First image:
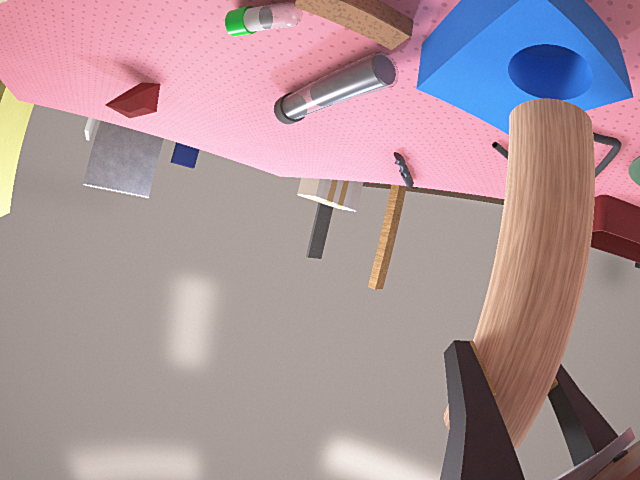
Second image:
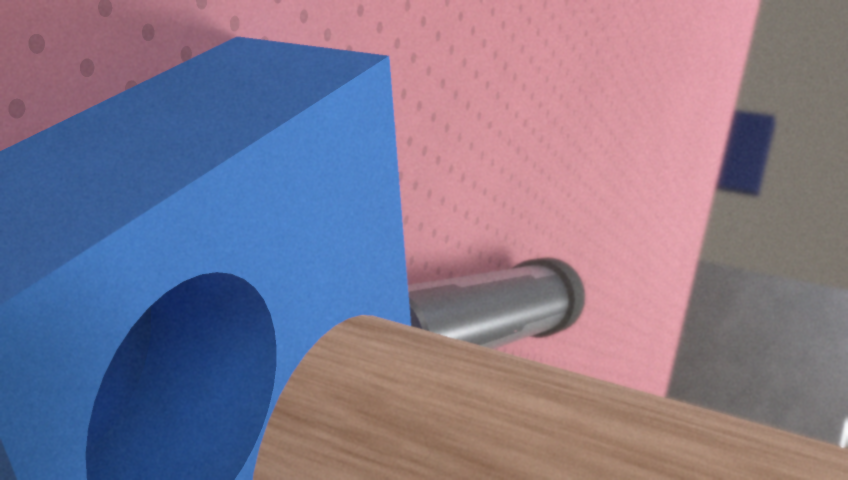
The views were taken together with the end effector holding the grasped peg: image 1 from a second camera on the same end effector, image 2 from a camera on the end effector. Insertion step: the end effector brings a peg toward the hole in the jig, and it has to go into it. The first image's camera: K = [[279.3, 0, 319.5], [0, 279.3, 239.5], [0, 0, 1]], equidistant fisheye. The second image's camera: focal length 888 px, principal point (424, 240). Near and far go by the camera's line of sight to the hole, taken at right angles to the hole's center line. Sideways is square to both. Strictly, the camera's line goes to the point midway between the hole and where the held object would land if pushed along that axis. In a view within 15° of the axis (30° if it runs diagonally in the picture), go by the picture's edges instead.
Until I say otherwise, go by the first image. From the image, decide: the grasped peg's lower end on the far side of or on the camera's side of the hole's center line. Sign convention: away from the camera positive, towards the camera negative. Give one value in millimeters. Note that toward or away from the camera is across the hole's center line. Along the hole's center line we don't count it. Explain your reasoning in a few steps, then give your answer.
The first image: tip at (550, 123), hole at (550, 75)
The second image: tip at (337, 445), hole at (193, 405)
Let g be the gap along the axis, d the offset away from the first image's camera, and s the offset to the right in the first image
s ≈ -1.3 mm
In the first image it looks 17.0 mm out along the axis: 0.79 g + 0.62 d = 17.0
In the second image it looks -1.3 mm across the axis (down is positive): -0.97 d + 0.25 s = -1.3
Solving: g = 20.7 mm, d = 1.0 mm
Answer: 1.0
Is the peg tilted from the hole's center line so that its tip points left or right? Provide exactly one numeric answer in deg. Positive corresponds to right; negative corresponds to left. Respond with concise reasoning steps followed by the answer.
Tip at (550, 123)
50 mm back along its center line: (539, 269)
If it were straight, that would be at (536, 269)
The difference has a component of 3.2 px right
At about 2.9 px/mm, that's 3.2 / 2.9 = 1.1 mm
Its rear end leans asin(1.1 / 50) = 1° that way, so its tip points left
Answer: -1
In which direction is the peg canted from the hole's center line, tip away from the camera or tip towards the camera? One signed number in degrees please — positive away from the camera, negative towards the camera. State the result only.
0
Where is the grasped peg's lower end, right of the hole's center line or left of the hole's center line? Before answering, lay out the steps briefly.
Tip at (550, 123), hole at (550, 75)
Gap along the axis ≈ 20.8 mm
Pushed straight in, it lands at (547, 76)
Its miss has a component of 3.2 px left
Scale that way ≈ 2.45 px/mm
Offset = 3.2 / 2.45 = 1.3 mm
Answer: left
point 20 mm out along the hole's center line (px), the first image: (554, 120)
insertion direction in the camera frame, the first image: [0.23, -0.97, -0.04]
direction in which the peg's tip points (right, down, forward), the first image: [0.21, -0.98, -0.02]
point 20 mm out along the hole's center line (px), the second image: (324, 452)
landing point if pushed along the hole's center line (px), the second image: (201, 397)
